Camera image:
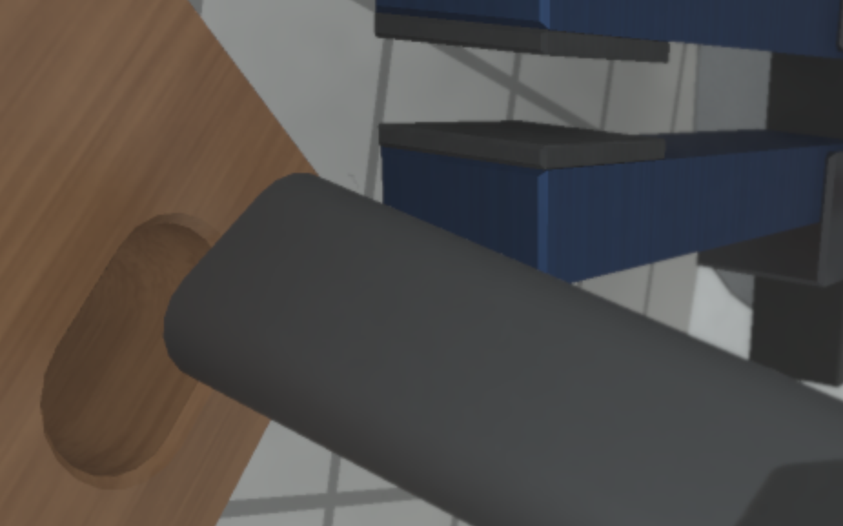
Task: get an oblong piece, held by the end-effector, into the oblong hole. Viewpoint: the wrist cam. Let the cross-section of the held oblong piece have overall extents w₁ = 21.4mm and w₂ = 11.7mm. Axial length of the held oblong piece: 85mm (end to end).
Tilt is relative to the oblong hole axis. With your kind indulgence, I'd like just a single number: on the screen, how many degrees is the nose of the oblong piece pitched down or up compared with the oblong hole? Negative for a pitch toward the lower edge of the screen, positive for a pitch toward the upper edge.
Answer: +13°

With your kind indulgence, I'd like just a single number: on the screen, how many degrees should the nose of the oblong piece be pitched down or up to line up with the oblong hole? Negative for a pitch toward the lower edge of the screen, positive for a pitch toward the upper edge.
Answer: -13°

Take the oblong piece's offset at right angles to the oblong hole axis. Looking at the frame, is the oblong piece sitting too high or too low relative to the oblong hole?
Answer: Too high

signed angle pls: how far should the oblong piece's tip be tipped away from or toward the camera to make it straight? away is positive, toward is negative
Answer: -7°

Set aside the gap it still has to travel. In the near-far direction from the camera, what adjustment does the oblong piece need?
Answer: Move it nearer the camera.

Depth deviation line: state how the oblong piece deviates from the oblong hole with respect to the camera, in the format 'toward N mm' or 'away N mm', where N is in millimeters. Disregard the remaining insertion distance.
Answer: away 2 mm
